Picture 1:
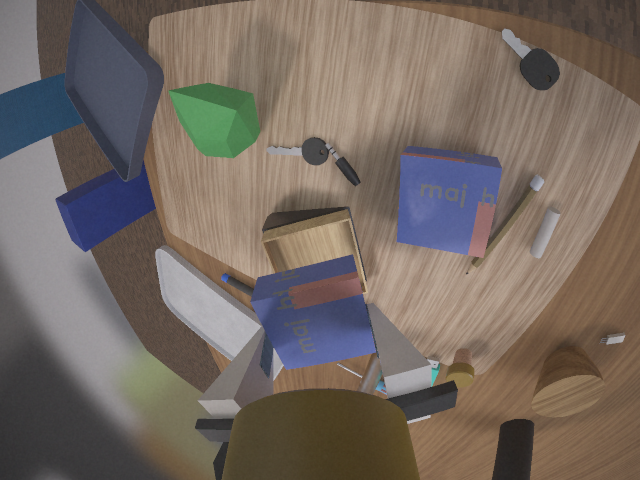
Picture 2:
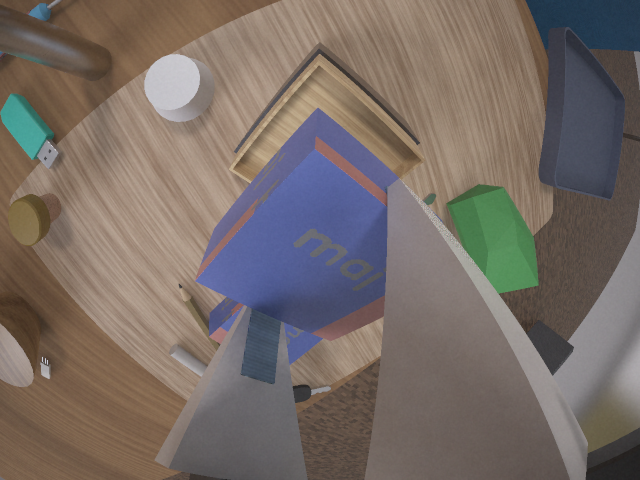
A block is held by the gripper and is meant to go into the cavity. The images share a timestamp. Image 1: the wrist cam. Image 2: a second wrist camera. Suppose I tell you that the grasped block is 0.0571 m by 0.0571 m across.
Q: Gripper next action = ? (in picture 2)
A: It's lined up and straight, so slide it straight in.
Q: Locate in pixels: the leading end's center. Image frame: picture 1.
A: (317,304)
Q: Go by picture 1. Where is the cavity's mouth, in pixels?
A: (317,269)
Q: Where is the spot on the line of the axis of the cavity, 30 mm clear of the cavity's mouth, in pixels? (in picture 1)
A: (317,292)
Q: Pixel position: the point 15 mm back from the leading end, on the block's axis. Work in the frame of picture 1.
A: (317,320)
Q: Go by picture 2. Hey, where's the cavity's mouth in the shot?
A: (326,162)
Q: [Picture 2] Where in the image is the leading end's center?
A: (326,223)
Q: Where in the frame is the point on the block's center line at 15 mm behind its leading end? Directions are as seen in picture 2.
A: (326,257)
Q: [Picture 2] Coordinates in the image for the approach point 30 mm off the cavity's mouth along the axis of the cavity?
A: (326,202)
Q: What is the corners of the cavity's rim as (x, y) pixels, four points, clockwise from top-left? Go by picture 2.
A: (319,65), (421,160), (330,232), (232,169)
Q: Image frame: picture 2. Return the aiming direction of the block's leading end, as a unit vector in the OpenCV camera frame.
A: [0.03, -0.70, 0.71]
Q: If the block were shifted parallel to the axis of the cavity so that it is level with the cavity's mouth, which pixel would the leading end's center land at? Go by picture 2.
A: (326,161)
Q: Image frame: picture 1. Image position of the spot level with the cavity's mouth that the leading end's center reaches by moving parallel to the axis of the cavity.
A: (316,269)
